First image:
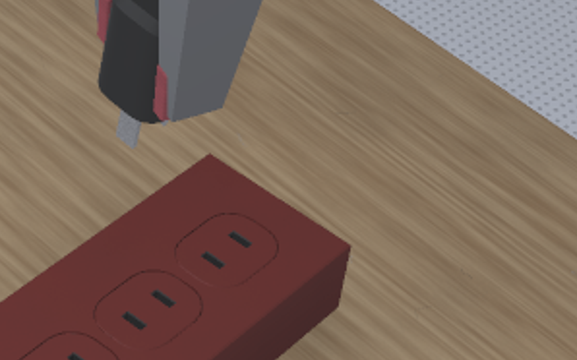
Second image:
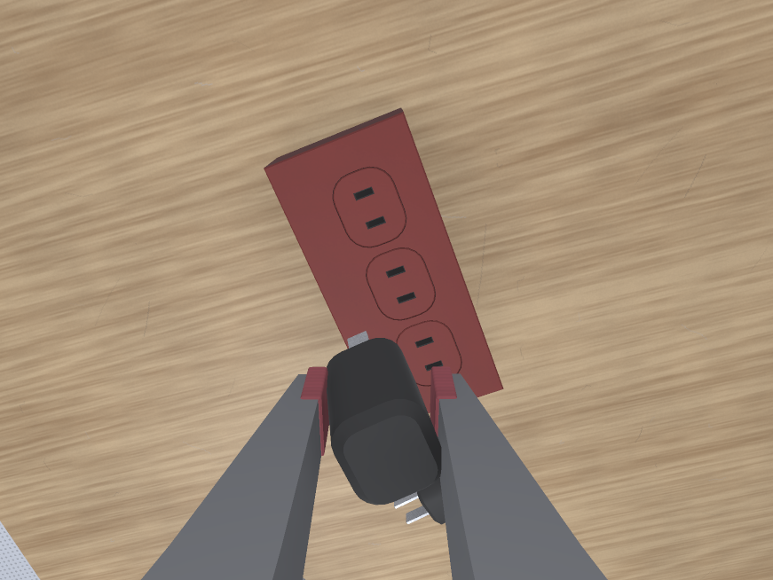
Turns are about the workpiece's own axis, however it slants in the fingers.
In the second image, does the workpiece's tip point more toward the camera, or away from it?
away
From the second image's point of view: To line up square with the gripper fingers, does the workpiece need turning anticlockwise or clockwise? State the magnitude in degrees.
clockwise, 22°
